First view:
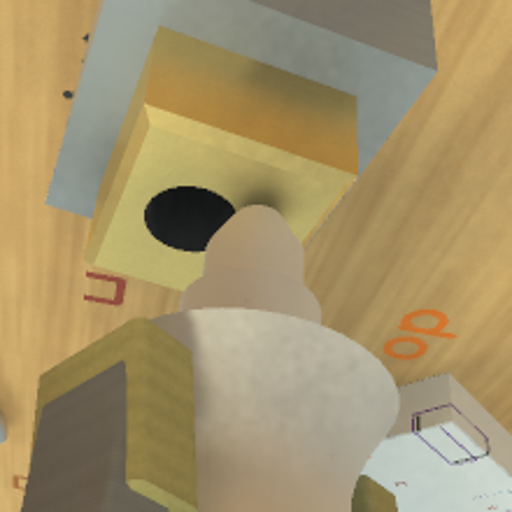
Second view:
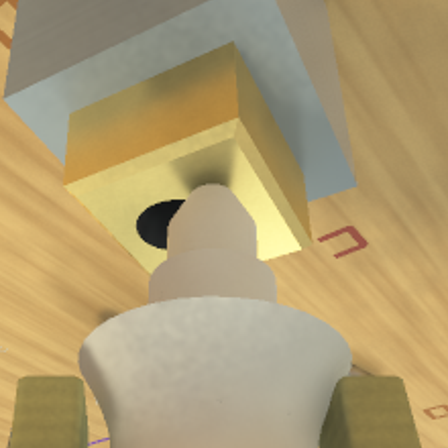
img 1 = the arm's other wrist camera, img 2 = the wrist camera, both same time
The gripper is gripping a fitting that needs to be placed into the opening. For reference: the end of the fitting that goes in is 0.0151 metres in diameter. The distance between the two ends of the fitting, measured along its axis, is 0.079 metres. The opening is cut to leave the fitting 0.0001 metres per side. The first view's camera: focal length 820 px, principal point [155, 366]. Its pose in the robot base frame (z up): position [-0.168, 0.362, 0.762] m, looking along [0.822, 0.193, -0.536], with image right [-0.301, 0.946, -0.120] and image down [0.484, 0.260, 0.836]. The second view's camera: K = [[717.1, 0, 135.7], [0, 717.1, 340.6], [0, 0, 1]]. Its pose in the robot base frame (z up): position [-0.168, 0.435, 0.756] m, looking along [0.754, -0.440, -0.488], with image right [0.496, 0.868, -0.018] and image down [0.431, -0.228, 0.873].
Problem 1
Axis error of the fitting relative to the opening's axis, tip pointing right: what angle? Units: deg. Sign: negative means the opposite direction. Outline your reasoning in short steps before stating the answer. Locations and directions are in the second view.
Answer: Tip at [211, 199]
30 mm back along its center line: [212, 350]
If it were straight, that would be at [218, 350]
The difference has a component of 6.0 px left
At about 6.49 px/mm, that's 6.0 / 6.49 = 0.9 mm
Its tail end leans asin(0.9 / 30) = 2° that way, so its tip points right
Final answer: 2

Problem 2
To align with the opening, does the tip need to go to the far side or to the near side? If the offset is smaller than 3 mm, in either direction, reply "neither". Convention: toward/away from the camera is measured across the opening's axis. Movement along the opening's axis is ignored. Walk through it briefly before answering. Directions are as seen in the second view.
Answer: The second view: tip at [211, 199], opening at [176, 226]
The first view: tip at [258, 223], opening at [190, 220]
Let g be the gap along the axis, d the offset away from the second view's camera, and s the offset to the right in the second view
s ≈ 6.5 mm
In the second view it looks -4.5 mm out along the axis: 0.79 g + 0.62 d - 0.02 s = -4.5
In the first view it looks 10.5 mm across the axis (right is positive): -0.63 d + 0.77 s = 10.5
Solving: g = 1.3 mm, d = -8.7 mm
Final answer: far side
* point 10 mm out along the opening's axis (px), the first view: [184, 268]
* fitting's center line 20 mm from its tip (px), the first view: [248, 324]
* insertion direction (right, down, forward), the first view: [0.12, -0.84, 0.54]
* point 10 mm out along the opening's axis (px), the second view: [177, 270]
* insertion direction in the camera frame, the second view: [0.02, -0.87, 0.49]
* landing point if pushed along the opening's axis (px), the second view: [211, 194]
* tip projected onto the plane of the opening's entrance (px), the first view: [258, 217]

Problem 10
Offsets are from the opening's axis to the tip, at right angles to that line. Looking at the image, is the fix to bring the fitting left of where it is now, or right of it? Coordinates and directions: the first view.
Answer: The fix is to bring it left.
